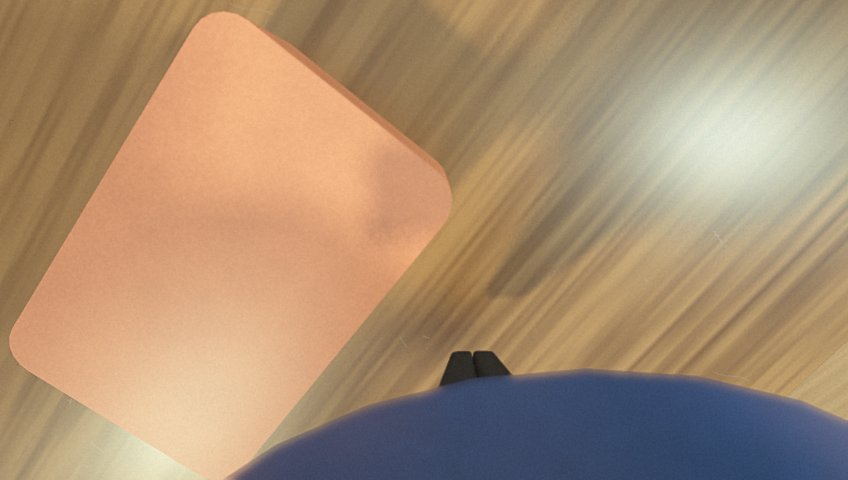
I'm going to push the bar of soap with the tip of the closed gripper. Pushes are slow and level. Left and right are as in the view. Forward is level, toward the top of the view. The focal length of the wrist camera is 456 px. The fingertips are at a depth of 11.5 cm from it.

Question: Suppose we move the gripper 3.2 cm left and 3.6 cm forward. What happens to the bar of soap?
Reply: It slides, and turns counterclockwise by about 20° (seen from above).
